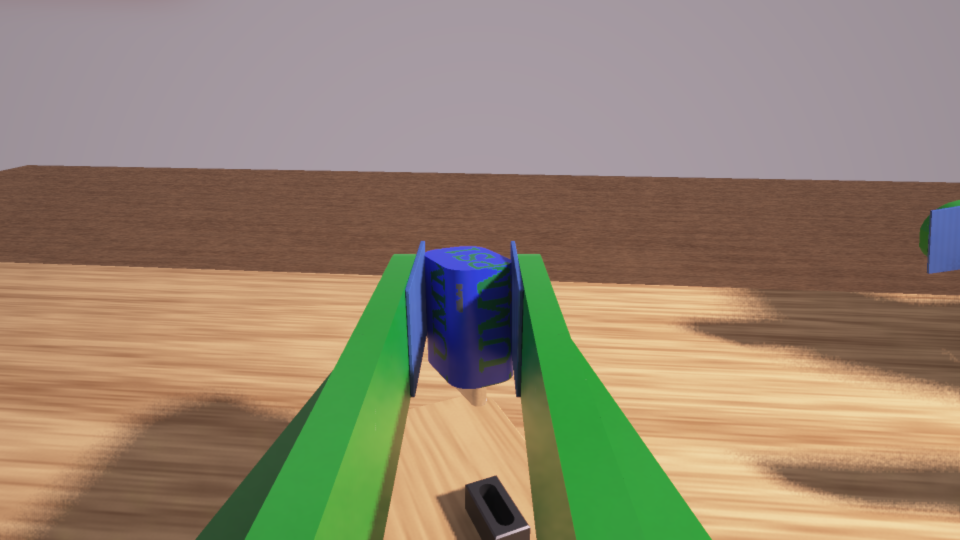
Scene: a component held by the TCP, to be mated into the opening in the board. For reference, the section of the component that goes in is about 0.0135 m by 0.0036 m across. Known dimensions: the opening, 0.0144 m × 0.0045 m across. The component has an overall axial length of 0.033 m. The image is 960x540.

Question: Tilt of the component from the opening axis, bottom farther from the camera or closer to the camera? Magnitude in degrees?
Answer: 6.4 degrees closer
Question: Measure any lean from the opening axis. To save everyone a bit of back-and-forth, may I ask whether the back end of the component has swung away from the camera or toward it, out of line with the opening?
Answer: Away
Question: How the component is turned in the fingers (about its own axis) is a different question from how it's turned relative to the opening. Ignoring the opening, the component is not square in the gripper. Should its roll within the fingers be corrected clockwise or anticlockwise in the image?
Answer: Clockwise
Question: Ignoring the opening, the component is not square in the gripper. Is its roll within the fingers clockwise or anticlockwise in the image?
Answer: Anticlockwise
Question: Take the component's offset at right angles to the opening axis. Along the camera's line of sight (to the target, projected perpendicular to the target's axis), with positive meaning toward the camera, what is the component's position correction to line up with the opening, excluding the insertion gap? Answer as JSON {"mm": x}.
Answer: {"mm": 5}
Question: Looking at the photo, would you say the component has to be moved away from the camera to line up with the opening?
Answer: No
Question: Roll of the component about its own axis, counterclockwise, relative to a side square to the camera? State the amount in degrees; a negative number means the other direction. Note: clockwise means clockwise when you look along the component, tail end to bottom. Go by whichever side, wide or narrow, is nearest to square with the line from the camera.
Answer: +23.4
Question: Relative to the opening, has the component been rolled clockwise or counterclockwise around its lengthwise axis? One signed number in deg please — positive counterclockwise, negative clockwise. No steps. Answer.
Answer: +2.0
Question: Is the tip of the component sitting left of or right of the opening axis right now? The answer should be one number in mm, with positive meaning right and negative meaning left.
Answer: -6
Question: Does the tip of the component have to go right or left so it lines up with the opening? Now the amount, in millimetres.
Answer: 6 mm right
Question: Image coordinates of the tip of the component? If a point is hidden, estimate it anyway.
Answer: (470, 394)
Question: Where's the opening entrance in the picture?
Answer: (496, 503)
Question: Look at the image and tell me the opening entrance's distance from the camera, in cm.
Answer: 14.7 cm
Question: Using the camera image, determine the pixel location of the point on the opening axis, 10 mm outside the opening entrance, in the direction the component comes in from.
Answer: (496, 470)
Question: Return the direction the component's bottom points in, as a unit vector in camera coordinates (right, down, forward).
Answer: [0.02, 0.97, 0.24]
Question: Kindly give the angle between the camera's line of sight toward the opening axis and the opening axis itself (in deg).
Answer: 46.3
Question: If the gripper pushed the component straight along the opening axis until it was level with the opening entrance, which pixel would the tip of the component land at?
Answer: (470, 488)
